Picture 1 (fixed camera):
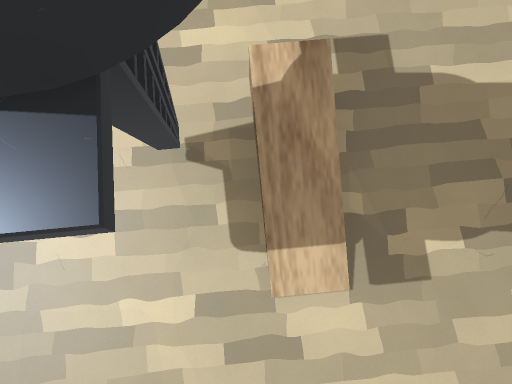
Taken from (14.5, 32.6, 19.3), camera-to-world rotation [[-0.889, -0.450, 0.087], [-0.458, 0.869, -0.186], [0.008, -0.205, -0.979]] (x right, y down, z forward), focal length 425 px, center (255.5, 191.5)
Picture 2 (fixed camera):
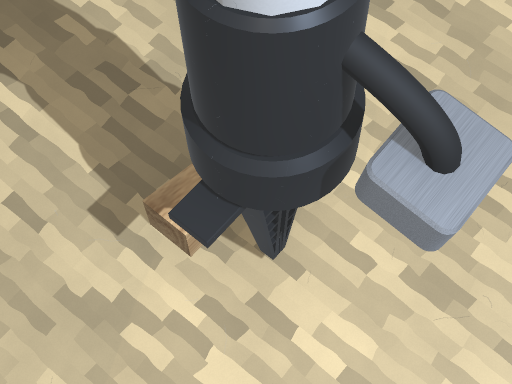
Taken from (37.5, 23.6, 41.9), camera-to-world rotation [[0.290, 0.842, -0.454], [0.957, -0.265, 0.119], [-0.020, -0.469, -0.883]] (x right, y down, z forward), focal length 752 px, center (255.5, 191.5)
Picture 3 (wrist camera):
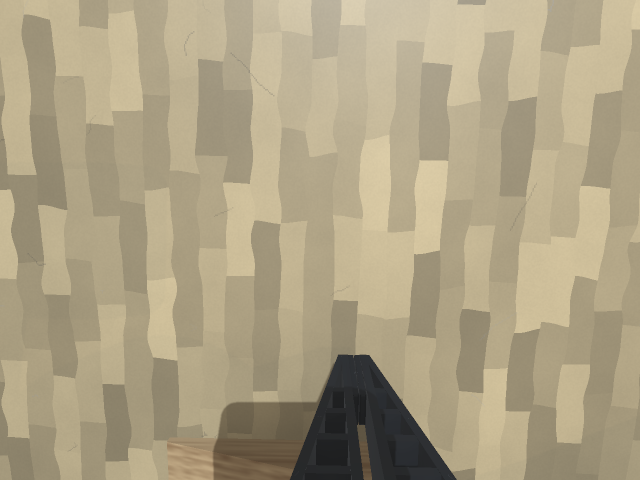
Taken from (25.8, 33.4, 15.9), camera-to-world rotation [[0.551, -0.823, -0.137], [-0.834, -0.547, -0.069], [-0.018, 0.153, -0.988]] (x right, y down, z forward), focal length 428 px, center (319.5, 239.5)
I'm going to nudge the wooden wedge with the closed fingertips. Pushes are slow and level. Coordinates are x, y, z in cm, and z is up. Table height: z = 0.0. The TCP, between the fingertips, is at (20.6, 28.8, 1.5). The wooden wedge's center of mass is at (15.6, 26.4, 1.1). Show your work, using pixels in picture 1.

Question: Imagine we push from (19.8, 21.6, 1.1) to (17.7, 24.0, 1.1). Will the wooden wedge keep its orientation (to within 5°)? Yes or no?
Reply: Center of mass: (294, 142)
Path: (259, 18) to (276, 80)
The line of the push goes through the center of mass.
That leaves almost no lever to turn it.
Answer: Yes
